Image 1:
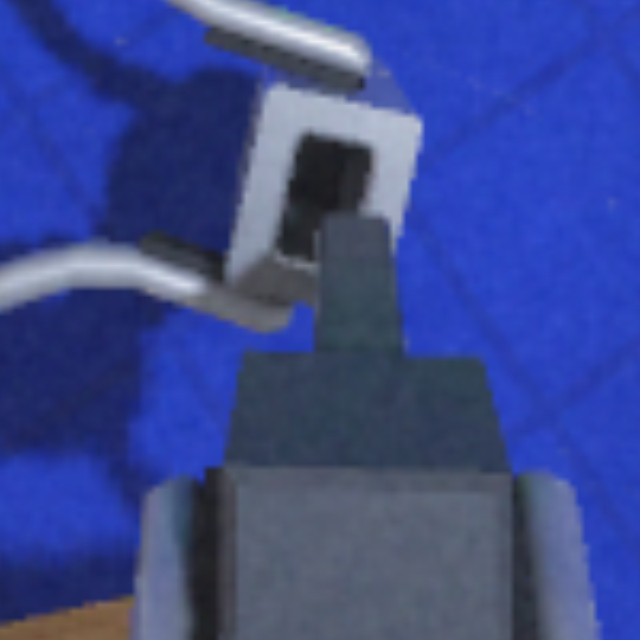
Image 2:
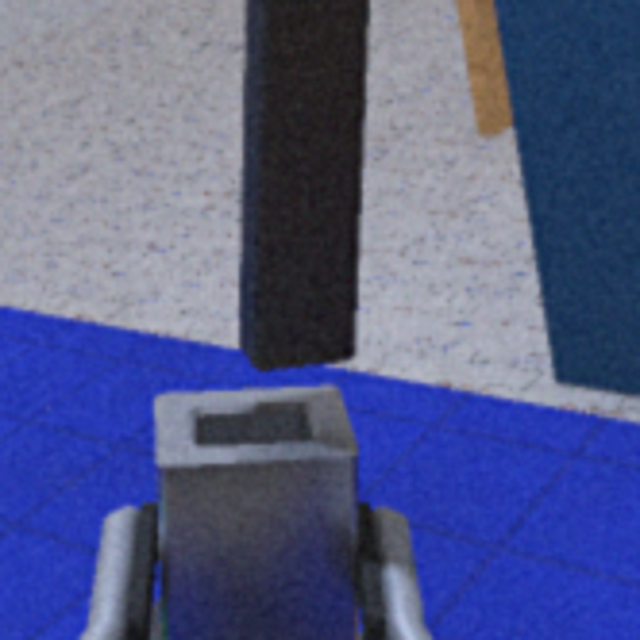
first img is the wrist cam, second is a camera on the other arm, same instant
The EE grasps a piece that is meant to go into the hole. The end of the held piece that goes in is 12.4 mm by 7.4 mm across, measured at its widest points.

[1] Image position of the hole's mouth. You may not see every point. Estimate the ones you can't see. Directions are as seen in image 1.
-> (324, 202)
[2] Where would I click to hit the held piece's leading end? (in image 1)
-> (354, 273)
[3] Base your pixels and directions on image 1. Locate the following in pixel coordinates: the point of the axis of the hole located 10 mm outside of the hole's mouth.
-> (326, 217)
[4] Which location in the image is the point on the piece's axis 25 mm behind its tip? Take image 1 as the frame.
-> (355, 332)
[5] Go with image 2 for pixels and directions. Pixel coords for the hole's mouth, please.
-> (252, 423)
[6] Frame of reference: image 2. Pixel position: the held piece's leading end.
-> (296, 355)
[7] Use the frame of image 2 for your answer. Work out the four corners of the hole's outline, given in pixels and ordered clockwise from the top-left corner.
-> (193, 409), (306, 403), (315, 438), (195, 444)
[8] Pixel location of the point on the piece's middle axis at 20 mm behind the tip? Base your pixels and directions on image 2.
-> (301, 191)
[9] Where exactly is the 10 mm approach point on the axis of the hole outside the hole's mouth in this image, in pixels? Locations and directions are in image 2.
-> (251, 341)
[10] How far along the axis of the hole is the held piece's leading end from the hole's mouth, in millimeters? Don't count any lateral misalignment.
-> 6.1 mm
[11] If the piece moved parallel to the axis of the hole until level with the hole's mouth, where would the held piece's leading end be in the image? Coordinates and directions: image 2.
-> (296, 403)
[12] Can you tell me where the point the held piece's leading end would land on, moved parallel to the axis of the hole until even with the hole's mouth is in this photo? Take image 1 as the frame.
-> (351, 262)
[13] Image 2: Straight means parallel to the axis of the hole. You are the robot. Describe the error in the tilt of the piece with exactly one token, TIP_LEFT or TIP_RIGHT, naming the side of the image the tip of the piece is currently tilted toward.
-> TIP_LEFT
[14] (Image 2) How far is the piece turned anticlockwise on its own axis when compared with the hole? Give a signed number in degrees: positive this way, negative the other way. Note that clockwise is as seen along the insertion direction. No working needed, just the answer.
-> 11.7
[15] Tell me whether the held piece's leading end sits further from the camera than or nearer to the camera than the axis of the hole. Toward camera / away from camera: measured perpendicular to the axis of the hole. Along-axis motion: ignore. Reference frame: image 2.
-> Further
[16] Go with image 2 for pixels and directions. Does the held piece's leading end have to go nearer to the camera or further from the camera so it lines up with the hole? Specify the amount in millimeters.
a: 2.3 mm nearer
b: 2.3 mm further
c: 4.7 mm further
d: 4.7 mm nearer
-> d
